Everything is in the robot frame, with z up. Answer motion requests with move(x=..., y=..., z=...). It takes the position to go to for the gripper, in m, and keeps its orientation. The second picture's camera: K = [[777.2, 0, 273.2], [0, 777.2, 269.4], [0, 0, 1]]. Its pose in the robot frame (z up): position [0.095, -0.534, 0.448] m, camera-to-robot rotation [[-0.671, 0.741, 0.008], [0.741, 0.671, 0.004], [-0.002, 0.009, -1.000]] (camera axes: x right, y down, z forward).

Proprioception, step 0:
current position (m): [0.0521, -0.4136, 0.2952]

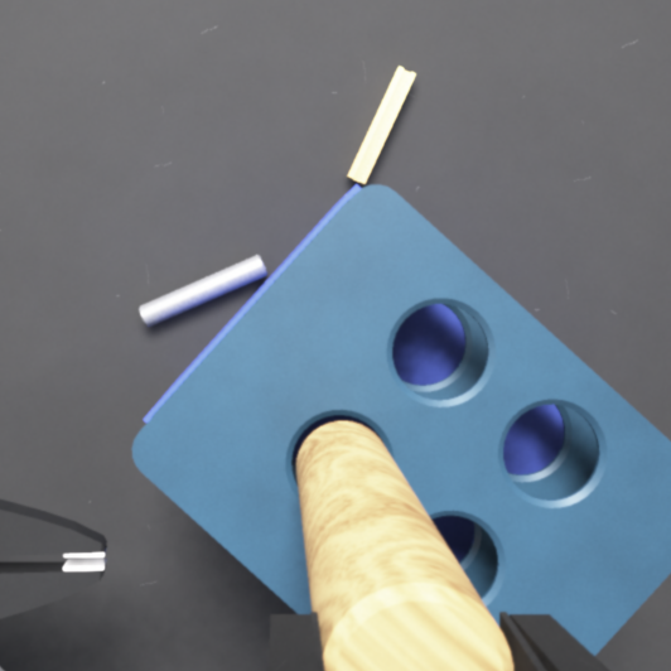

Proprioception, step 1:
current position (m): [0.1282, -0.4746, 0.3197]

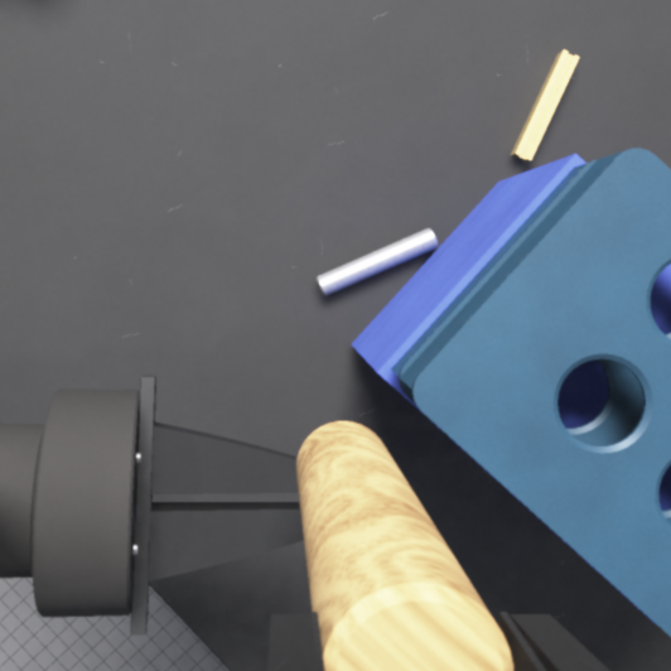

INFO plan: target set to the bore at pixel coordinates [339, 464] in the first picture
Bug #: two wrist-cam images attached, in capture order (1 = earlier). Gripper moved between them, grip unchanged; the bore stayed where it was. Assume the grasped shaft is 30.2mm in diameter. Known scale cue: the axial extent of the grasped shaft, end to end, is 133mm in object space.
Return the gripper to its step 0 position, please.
move(x=0.0521, y=-0.4136, z=0.2952)

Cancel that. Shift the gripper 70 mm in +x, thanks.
move(x=0.1982, y=-0.4746, z=0.3197)
